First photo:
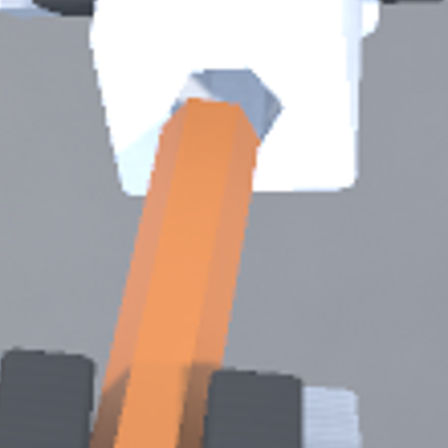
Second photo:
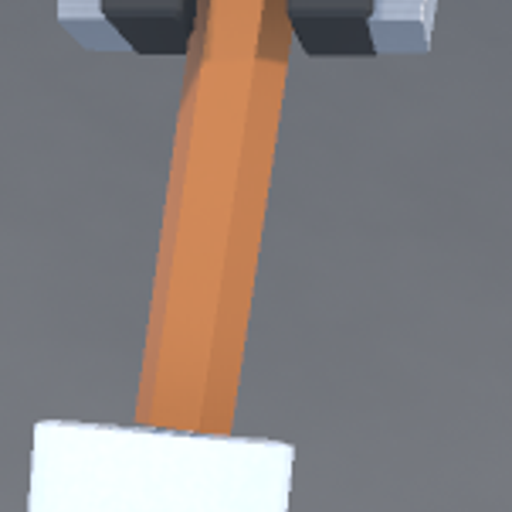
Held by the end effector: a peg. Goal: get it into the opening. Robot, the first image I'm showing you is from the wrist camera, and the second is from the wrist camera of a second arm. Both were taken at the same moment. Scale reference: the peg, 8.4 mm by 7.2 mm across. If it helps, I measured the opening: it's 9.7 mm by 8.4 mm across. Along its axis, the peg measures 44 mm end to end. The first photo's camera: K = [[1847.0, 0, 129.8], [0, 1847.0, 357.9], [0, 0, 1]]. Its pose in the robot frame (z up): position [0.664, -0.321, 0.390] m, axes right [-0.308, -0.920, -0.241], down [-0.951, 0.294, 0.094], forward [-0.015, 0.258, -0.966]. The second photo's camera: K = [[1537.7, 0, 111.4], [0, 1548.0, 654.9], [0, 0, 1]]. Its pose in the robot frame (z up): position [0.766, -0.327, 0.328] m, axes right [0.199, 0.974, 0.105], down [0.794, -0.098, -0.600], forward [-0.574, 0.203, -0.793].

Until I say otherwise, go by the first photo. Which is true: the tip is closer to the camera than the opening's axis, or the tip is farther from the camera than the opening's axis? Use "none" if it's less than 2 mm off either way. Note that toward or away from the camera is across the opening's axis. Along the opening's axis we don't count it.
farther

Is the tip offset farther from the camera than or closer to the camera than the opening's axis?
farther

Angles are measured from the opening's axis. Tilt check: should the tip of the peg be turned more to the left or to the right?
left

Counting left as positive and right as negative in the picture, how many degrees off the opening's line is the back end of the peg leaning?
3°

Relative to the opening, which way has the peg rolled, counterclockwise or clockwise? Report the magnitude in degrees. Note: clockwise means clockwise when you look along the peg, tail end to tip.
clockwise, 12°

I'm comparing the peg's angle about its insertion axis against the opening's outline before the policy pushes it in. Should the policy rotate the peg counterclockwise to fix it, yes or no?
Yes.
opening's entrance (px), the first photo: (226, 108)
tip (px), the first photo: (211, 133)
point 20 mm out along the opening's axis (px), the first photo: (206, 282)
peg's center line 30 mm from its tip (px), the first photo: (156, 405)
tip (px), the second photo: (182, 428)
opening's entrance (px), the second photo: (163, 432)
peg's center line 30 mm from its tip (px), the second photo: (237, 57)
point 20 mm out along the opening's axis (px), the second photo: (186, 182)
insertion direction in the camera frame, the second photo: [-0.09, 0.98, 0.17]
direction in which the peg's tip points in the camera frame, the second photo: [-0.14, 0.97, 0.17]
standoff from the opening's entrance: 0.4 mm
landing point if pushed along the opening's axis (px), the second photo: (181, 433)
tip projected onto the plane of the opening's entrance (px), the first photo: (211, 130)

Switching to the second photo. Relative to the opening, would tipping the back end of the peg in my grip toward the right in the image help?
No
